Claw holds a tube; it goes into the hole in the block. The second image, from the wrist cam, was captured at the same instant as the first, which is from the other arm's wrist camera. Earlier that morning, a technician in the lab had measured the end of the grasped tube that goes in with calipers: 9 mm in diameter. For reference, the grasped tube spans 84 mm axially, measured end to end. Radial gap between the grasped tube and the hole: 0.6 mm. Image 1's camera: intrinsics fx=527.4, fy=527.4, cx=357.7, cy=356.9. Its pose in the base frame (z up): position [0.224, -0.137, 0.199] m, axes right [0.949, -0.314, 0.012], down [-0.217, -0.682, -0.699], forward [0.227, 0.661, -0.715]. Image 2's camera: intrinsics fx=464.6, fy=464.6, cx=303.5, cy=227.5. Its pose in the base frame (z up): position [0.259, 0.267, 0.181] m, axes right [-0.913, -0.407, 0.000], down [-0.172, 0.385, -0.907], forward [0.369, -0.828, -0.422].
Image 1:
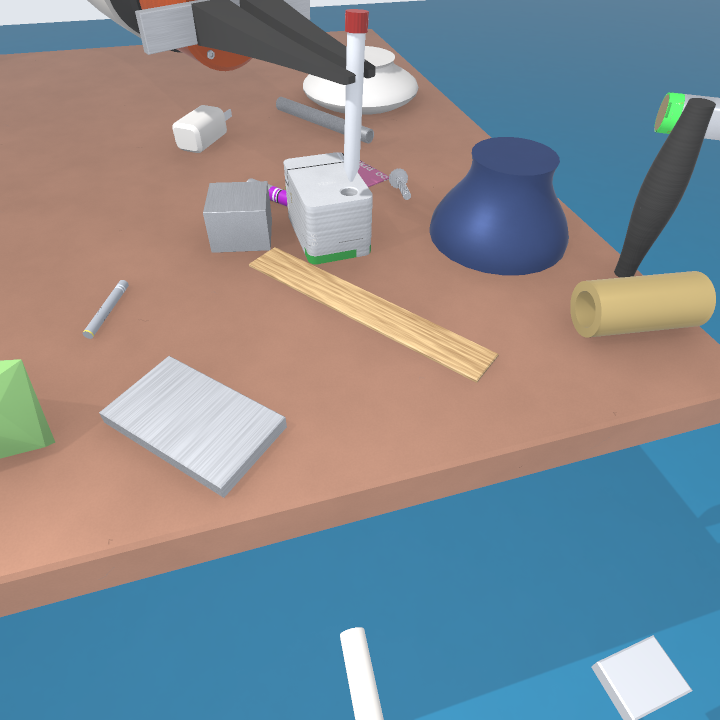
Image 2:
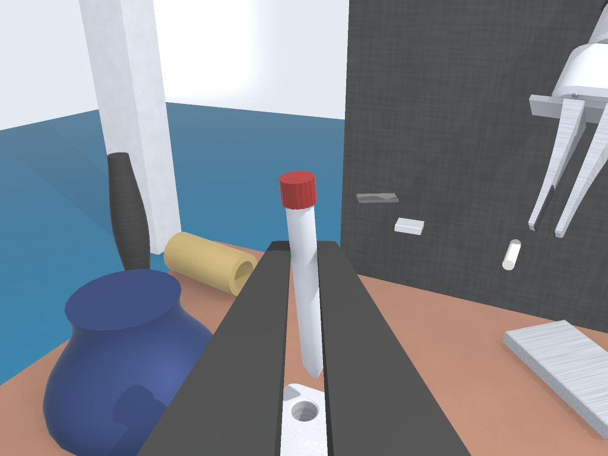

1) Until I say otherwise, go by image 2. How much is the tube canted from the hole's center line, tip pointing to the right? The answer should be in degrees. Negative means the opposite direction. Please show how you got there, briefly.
Tip at (315, 376)
50 mm back along its center line: (305, 268)
If it were straight, that would be at (317, 265)
The difference has a component of 11.5 px to the left
At about 2.9 px/mm, that's 11.5 / 2.9 = 4.0 mm
Its top leans asin(4.0 / 50) = 5° that way, so its tip points to the right
Answer: 5
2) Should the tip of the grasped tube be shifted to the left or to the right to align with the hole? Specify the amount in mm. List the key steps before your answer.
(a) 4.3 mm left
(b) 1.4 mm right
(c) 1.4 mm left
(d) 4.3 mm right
Tip at (315, 376), hole at (304, 409)
Gap along the axis ≈ 10.7 mm
Pushed straight in, it lands at (315, 397)
Its miss has a component of 10.8 px to the right
Scale that way ≈ 2.53 px/mm
Offset = 10.8 / 2.53 = 4.3 mm
Answer: a
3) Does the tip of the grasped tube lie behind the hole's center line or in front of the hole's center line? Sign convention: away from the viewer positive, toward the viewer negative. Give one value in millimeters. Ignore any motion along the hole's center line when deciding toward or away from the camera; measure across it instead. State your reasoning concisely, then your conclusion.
Image 2: tip at (315, 376), hole at (304, 409)
Image 1: tip at (351, 180), hole at (349, 191)
Let g be the gap along the axis, d the offset away from image 2's camera, and s the offset to the right in image 2
s ≈ 4.3 mm
In image 2 it looks 12.1 mm out along the axis: 0.69 g + 0.72 d - 0.01 s = 12.1
In image 1 it looks 5.7 mm out along the axis: 0.88 g - 0.36 d - 0.31 s = 5.7
Solving: g = 10.7 mm, d = 6.6 mm
Answer: 6.6
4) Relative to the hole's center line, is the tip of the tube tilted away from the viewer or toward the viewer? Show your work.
If it were straight, the tube would be seen about 47° from end-on
It's seen about 45° from end-on
Its top leans 47 - 45 = 2° toward the viewer, so its tip points away from the viewer
Answer: Away
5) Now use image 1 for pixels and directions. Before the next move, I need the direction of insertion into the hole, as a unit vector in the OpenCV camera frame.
[-0.01, 0.70, 0.72]
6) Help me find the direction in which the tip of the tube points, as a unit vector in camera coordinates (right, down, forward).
[-0.04, 0.76, 0.65]
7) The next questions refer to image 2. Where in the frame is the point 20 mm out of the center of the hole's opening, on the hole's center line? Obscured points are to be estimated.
(304, 369)
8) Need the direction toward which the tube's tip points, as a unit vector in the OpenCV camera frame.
[0.08, 0.89, 0.46]
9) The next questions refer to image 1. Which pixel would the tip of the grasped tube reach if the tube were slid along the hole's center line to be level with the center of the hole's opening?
(351, 197)
